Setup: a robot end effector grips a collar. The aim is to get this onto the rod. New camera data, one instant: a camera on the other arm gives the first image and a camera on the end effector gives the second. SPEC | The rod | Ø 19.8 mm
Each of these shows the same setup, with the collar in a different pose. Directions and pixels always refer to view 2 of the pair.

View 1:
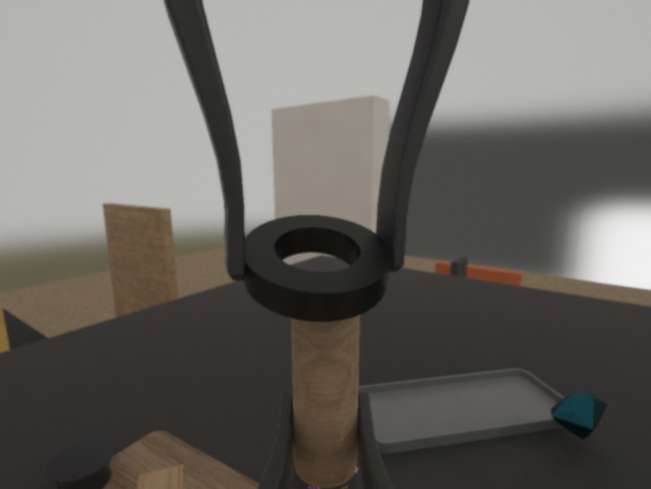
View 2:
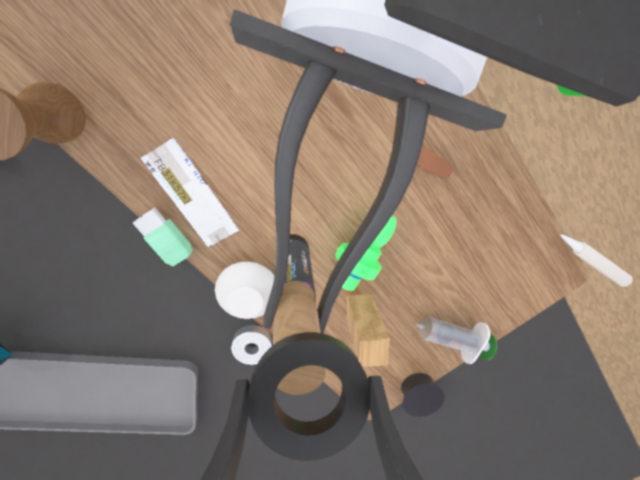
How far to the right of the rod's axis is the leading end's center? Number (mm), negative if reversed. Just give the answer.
3.2
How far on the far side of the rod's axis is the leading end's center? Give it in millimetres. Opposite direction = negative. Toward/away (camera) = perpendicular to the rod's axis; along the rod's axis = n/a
-0.5
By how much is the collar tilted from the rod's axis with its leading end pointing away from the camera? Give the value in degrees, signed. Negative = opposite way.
17
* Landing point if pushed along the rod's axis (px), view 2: (307, 371)

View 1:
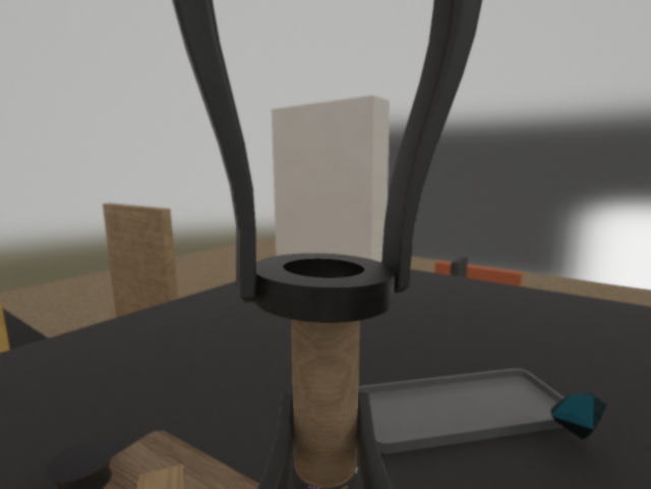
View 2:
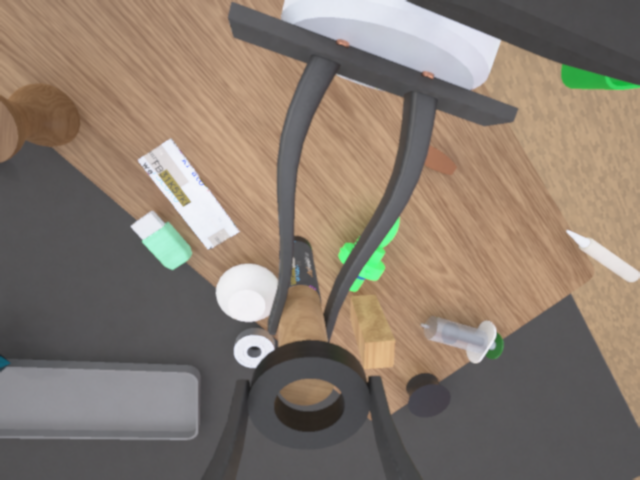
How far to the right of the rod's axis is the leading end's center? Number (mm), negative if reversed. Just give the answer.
0.9
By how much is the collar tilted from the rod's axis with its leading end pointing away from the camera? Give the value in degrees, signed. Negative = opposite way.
-2
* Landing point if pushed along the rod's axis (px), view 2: (308, 382)

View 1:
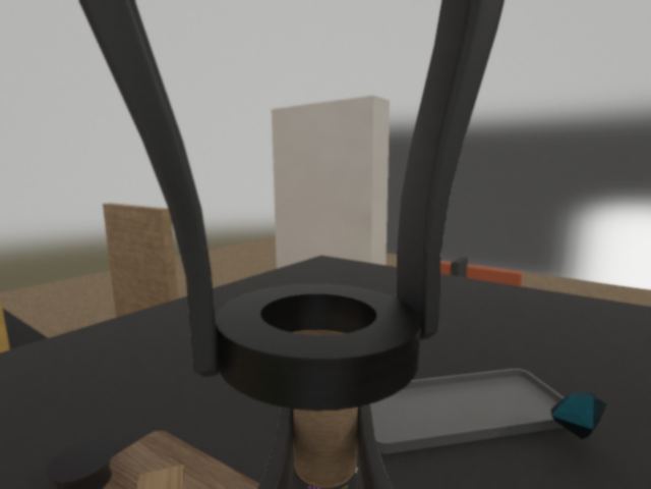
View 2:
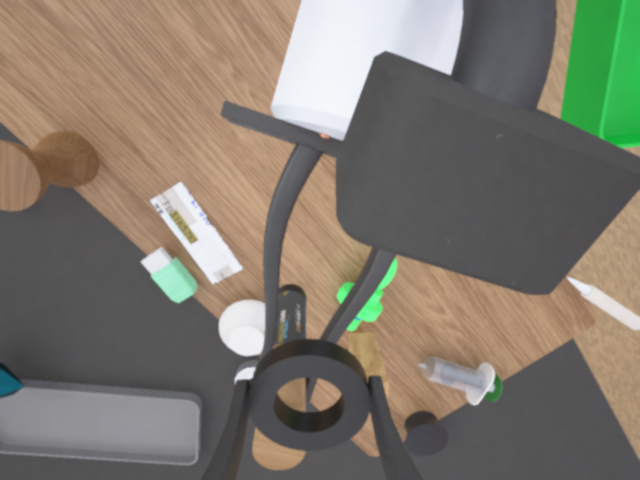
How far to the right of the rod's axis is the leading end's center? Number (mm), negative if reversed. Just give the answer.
10.1
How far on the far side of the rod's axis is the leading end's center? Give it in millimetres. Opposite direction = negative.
-30.8
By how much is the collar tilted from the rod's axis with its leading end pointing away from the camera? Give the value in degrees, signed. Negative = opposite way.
-2
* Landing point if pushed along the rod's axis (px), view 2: (309, 382)
